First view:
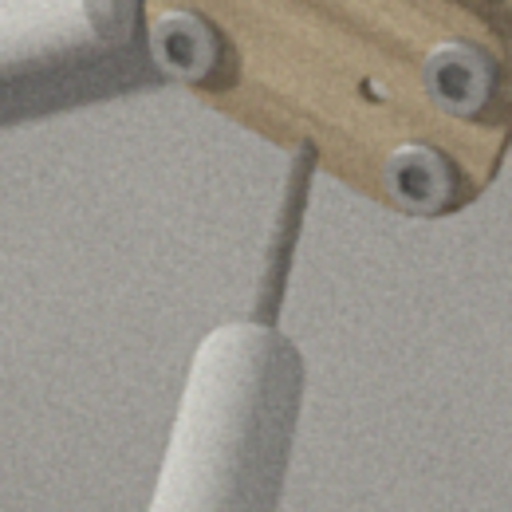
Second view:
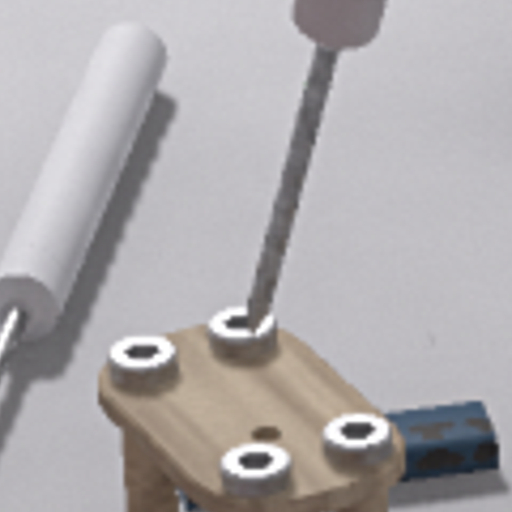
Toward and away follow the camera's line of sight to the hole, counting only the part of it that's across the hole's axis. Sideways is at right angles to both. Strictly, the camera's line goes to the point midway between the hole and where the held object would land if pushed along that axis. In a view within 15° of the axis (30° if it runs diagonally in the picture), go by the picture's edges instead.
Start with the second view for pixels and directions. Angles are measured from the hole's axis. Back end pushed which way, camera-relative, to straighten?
Away from the camera.

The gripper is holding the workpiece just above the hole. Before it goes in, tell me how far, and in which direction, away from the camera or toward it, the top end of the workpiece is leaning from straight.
15 degrees, toward the camera

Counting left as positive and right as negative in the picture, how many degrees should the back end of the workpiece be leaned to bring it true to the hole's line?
13°

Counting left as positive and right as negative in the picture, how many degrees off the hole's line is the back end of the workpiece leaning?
-13°

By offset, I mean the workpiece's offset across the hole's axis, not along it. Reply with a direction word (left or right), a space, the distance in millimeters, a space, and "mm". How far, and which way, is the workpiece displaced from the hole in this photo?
left 1 mm

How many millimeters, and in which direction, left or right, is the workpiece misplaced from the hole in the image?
1 mm, left
